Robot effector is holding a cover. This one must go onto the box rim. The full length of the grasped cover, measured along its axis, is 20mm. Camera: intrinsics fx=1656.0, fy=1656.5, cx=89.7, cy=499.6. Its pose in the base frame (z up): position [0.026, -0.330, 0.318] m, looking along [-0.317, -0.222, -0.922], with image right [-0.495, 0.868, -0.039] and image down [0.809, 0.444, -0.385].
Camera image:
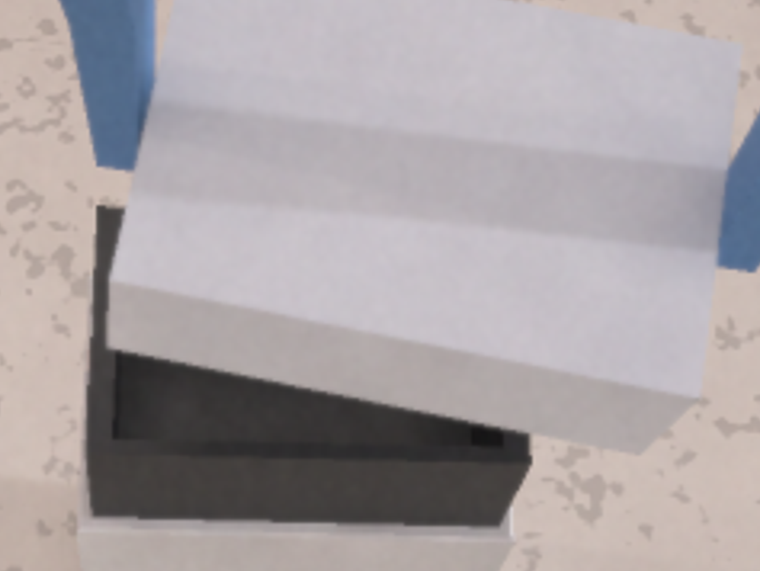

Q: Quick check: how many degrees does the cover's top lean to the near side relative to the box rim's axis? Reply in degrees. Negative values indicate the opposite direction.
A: 6
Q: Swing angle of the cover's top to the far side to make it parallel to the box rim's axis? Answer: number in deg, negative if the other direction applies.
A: 6
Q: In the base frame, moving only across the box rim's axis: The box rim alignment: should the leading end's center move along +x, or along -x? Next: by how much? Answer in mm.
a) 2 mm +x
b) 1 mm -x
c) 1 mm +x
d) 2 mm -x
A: a
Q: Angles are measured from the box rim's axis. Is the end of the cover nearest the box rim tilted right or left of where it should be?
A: left
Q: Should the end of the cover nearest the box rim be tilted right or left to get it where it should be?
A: right
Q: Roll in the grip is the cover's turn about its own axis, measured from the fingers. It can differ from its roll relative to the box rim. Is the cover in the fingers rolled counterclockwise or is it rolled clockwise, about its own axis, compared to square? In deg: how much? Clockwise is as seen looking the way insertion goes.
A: 0 deg
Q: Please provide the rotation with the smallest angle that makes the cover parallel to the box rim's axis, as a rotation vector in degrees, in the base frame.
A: [5, -4, 0]
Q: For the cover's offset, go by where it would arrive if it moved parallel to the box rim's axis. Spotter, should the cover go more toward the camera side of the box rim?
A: No
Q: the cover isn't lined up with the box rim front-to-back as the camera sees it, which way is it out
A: forward, toward the camera
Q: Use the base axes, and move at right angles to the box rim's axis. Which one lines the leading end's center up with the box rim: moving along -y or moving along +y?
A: -y
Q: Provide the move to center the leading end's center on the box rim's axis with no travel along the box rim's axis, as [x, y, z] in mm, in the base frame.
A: [1.8, -9.0, 0.0]
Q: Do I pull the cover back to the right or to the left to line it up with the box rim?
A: left
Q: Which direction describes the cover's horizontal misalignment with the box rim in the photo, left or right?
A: Right
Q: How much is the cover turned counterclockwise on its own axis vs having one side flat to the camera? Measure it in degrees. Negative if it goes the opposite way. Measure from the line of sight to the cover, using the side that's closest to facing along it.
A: 12
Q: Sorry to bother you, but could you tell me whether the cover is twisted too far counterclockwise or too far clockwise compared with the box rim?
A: Clockwise
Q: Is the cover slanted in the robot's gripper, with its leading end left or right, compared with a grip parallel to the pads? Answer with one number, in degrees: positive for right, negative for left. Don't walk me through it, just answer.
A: -4
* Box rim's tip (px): (305, 329)
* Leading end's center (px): (399, 237)
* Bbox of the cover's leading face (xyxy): [106, 35, 680, 456]
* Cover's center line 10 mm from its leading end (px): (416, 199)
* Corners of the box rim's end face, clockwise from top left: (96, 205), (515, 211), (532, 463), (85, 454)
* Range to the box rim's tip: 22.6 cm
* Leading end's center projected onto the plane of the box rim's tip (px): (372, 347)
